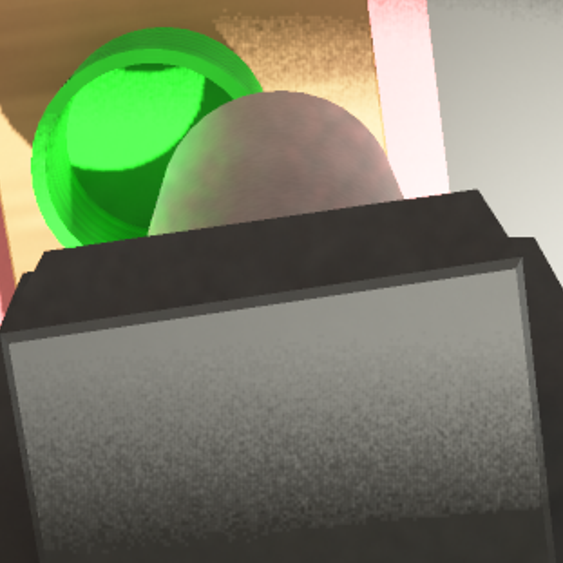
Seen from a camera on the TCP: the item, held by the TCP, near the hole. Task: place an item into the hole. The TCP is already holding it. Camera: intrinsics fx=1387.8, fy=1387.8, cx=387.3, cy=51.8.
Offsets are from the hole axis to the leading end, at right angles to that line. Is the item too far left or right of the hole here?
right
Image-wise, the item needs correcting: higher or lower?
Lower
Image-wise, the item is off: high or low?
High
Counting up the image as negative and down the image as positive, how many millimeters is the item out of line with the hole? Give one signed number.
-1.1 mm
